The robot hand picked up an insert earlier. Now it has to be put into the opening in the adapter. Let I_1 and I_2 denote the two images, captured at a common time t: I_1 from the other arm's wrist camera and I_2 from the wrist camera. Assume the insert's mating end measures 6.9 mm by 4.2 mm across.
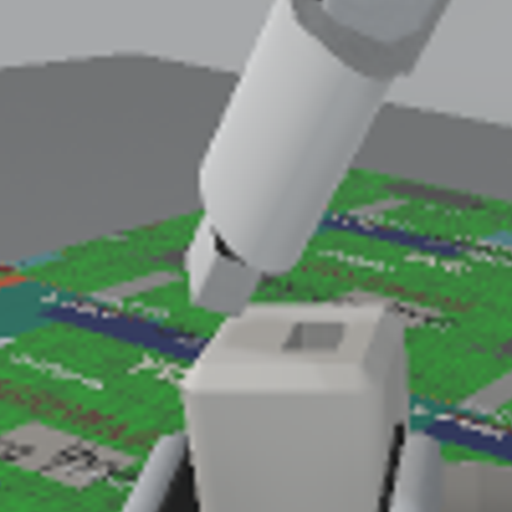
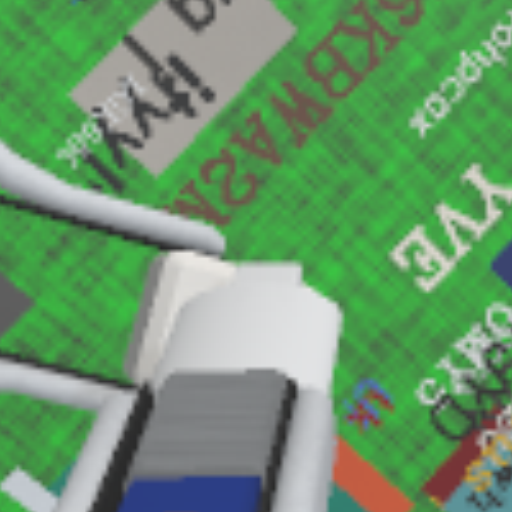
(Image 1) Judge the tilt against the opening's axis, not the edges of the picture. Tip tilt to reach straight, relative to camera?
19° toward the camera.
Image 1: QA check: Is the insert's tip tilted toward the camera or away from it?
The tip is tilted 19° away from the camera.
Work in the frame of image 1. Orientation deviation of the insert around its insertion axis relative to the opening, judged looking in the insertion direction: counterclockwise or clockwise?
counterclockwise
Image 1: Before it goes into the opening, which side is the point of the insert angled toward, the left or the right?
It's angled toward the left.
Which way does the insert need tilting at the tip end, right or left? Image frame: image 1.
Right
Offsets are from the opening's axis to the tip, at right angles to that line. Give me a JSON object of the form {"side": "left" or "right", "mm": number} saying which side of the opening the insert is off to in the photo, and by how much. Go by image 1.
{"side": "left", "mm": 7.8}
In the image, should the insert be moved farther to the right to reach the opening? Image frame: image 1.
Yes
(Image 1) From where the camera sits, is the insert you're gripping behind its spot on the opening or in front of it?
Behind
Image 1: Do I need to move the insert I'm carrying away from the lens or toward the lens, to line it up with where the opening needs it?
I need to move it toward the lens.
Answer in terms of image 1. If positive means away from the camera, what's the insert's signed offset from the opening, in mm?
+4.6 mm
